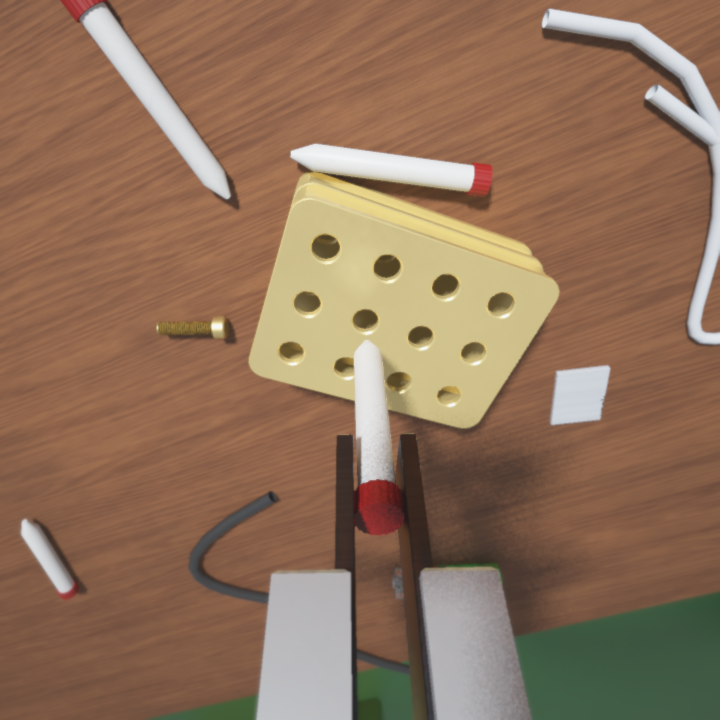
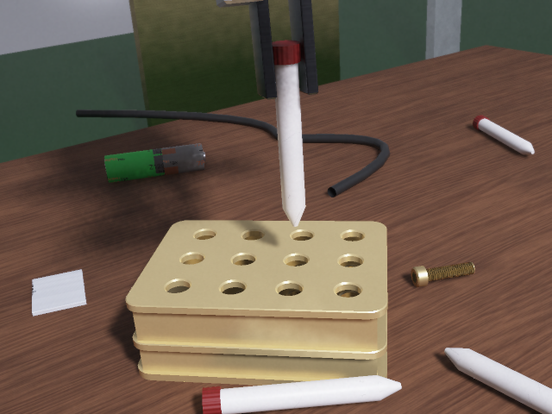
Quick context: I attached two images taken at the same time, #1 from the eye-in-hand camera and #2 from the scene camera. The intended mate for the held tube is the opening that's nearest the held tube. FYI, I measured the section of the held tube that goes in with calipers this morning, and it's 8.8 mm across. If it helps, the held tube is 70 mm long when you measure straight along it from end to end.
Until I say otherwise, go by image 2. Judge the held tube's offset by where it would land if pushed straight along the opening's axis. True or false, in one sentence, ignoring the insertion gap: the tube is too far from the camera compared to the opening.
False, it is not too far from the camera.
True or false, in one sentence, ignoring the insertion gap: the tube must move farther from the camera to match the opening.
True, it must move farther from the camera.
